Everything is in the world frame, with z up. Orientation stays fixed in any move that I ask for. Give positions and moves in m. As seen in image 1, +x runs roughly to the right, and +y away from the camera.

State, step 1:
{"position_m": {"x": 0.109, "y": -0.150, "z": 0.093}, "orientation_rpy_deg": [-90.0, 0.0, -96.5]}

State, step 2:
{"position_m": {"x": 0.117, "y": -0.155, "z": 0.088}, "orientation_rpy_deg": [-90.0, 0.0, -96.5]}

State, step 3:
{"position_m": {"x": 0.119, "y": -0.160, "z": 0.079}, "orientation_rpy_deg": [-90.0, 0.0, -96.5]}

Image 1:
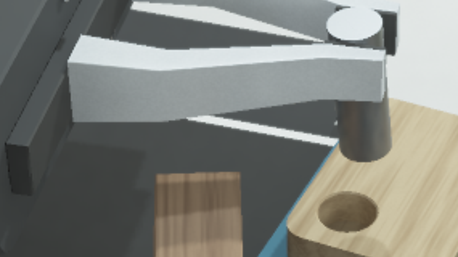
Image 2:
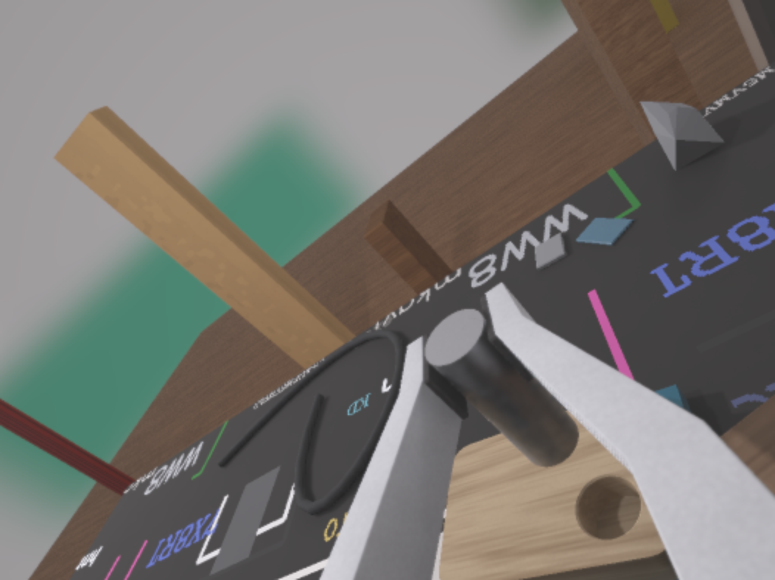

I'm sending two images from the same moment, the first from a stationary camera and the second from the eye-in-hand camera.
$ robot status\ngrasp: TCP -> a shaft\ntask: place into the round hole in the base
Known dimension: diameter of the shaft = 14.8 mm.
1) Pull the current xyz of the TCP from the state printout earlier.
{"x": 0.119, "y": -0.160, "z": 0.079}
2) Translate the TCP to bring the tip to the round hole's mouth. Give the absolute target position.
{"x": 0.114, "y": -0.160, "z": 0.054}
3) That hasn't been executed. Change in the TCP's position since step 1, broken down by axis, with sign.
{"x": 0.010, "y": -0.010, "z": -0.014}
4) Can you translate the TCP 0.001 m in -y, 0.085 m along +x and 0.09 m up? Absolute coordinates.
{"x": 0.204, "y": -0.161, "z": 0.169}
